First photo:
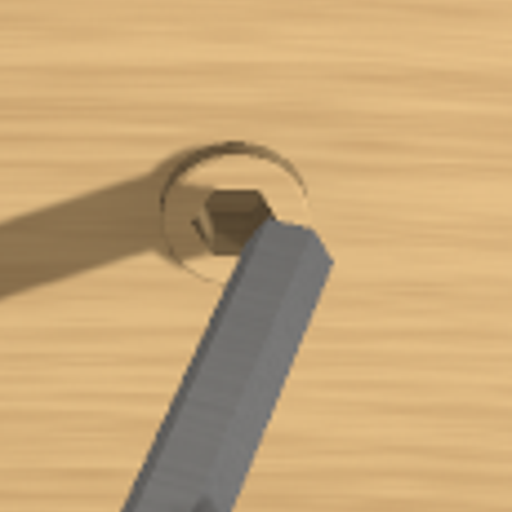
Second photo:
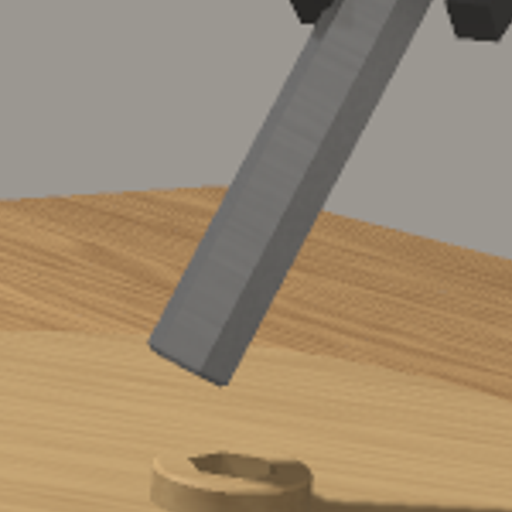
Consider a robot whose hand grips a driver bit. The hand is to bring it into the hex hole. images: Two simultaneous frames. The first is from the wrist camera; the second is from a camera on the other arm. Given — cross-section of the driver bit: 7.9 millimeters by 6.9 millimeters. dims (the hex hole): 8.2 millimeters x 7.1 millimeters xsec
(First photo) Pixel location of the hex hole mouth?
[235, 223]
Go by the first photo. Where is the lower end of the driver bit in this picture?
[291, 248]
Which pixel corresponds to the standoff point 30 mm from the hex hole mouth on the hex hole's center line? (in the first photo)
[249, 402]
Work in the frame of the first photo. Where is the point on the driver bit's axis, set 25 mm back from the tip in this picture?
[197, 462]
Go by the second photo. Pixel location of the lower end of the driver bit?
[184, 368]
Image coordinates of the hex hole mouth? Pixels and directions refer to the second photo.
[233, 465]
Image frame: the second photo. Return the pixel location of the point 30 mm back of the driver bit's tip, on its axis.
[351, 55]
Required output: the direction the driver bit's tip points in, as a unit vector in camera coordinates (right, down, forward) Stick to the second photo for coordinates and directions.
[-0.47, 0.88, 0.03]
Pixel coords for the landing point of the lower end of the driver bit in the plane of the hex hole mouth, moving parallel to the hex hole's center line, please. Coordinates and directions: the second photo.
[177, 463]
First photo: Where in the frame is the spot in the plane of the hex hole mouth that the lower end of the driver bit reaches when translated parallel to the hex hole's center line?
[285, 206]
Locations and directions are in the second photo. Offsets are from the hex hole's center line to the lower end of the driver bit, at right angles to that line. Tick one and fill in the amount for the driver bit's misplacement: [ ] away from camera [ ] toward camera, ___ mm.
Toward camera, 0.7 mm
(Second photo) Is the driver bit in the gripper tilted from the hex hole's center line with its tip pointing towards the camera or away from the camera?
Towards
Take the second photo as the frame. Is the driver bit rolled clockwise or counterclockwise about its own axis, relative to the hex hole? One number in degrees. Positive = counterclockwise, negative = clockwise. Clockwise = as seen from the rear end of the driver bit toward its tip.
0
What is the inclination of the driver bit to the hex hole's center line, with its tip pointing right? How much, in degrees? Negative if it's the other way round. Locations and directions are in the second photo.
-23
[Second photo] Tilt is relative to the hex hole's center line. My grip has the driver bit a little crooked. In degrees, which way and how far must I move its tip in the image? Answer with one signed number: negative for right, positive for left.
-23°
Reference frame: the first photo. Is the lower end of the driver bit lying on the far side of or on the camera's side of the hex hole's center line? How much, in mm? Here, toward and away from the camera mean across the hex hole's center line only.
Camera's side, 1.3 mm
